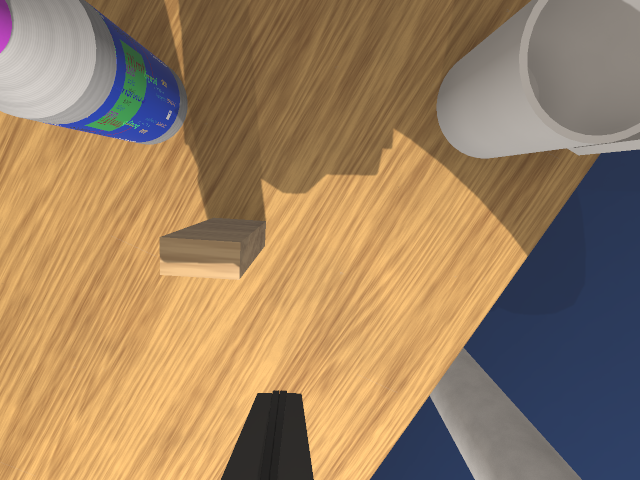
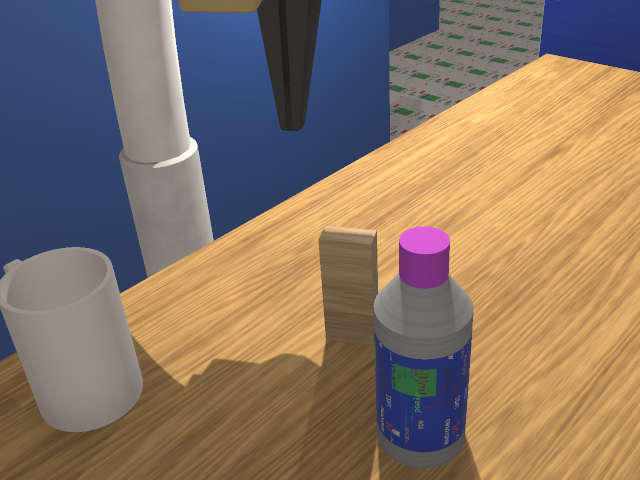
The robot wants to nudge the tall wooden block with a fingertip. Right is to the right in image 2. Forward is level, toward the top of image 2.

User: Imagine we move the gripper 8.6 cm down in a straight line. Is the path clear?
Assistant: Yes
